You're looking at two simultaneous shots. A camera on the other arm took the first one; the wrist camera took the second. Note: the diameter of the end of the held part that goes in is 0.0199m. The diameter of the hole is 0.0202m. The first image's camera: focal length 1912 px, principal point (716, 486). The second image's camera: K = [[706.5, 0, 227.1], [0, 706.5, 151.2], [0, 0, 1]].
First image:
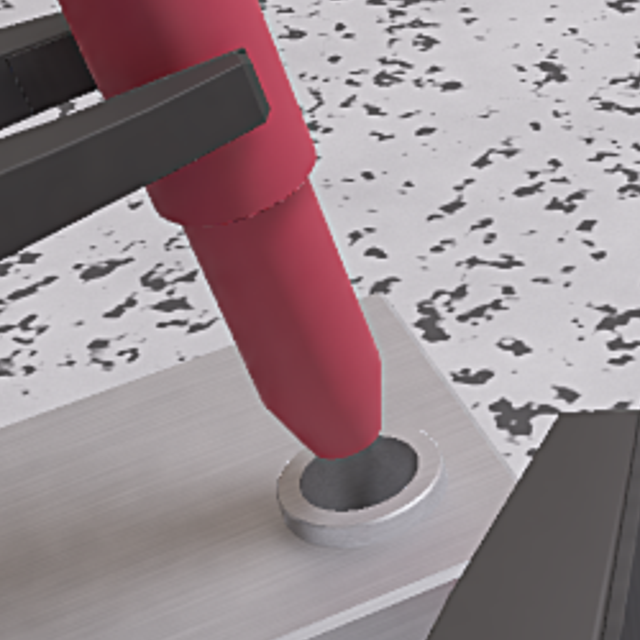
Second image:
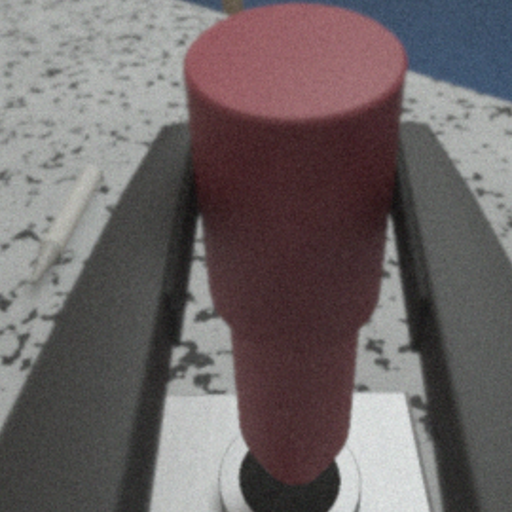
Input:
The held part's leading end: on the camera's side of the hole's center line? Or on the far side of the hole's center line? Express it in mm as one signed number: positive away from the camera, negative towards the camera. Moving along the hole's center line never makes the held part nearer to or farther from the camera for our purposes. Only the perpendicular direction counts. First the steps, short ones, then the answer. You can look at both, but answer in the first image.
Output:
The first image: tip at (344, 434), hole at (359, 472)
The second image: tip at (294, 452), hole at (289, 476)
Let g be the gap along the axis, d the offset away from the first image's camera, and s the offset to the right in the first image
s ≈ -0.4 mm
In the first image it looks 6.7 mm out along the axis: 0.81 g + 0.58 d = 6.7
In the second image it looks 1.0 mm across the axis (right is positive): -0.99 d + 0.12 s = 1.0
Solving: g = 9.0 mm, d = -1.1 mm
Final answer: -1.1

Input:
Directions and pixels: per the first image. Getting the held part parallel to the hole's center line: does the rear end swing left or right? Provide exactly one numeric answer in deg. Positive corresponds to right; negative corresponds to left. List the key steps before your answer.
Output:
Tip at (344, 434)
50 mm back along its center line: (234, 175)
If it were straight, that would be at (263, 165)
The difference has a component of 31.2 px left
At about 6.94 px/mm, that's 31.2 / 6.94 = 4.5 mm
Its rear end leans asin(4.5 / 50) = 5° that way, so its tip points right
Final answer: 5

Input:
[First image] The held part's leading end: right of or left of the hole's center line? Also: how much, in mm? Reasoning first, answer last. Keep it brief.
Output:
Tip at (344, 434), hole at (359, 472)
Gap along the axis ≈ 9.0 mm
Pushed straight in, it lands at (357, 476)
Its miss has a component of 2.4 px left
Scale that way ≈ 6.1 px/mm
Offset = 2.4 / 6.1 = 0.4 mm
Final answer: left, 0.4 mm

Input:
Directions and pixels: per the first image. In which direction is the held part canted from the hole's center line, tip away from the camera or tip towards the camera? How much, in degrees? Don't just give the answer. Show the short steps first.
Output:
If it were straight, the held part would be seen about 55° from end-on
It's seen about 55° from end-on
Its rear end leans 55 - 55 = 0°
Final answer: 0 degrees
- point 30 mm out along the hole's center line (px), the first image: (314, 323)
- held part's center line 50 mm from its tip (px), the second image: (293, 278)
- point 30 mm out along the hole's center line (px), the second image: (288, 378)
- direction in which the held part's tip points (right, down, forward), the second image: [0.06, 0.77, 0.63]
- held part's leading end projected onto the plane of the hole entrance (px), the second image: (294, 479)

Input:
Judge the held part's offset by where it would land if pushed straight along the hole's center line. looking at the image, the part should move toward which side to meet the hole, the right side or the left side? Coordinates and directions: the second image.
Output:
the left side

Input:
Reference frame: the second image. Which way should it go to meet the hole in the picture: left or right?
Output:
Left
